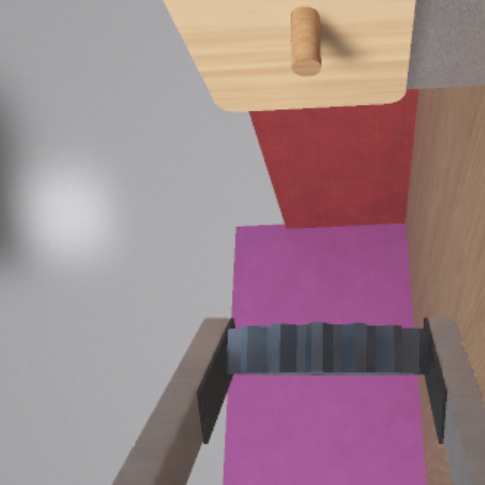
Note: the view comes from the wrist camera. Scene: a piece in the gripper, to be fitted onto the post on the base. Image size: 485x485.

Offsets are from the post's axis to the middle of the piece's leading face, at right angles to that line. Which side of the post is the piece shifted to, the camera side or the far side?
The far side, 7 mm.
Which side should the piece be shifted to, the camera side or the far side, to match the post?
The camera side, 7 mm.
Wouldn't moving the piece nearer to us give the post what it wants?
Yes
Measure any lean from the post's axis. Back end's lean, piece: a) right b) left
b
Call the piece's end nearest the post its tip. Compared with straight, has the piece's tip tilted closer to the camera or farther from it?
Closer to the camera.
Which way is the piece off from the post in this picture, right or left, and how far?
Right, 4 mm
